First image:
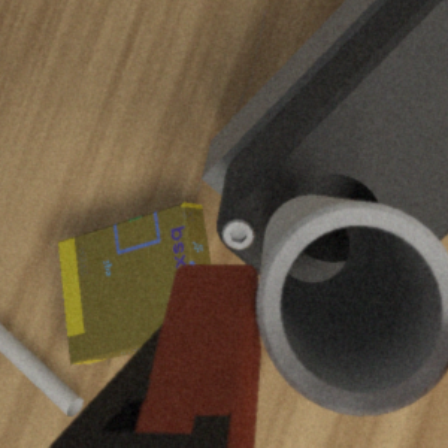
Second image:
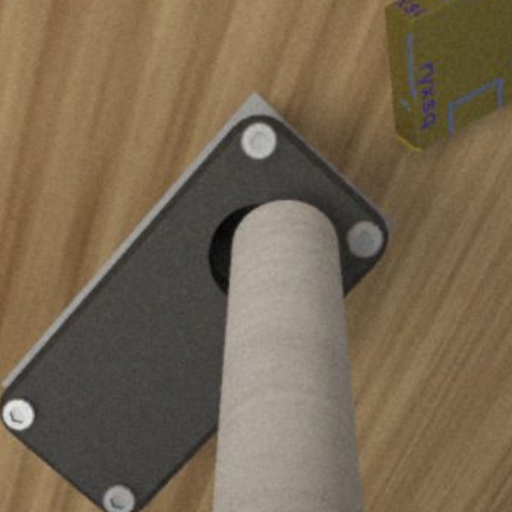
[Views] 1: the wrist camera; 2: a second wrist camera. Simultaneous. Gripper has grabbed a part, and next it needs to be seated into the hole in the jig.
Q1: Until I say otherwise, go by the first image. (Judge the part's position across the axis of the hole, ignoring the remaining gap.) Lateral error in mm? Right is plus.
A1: -4.6 mm
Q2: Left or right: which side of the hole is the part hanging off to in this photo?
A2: left
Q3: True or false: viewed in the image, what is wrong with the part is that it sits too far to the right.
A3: False
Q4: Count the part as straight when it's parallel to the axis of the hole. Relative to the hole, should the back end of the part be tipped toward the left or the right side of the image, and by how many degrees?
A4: Toward the left side, 3 degrees
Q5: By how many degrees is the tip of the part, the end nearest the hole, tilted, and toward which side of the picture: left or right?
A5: 3° to the left
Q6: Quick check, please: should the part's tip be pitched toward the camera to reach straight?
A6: Yes
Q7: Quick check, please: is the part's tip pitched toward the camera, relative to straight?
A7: No
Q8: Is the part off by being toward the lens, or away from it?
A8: Away from the lens, 2.0 mm.
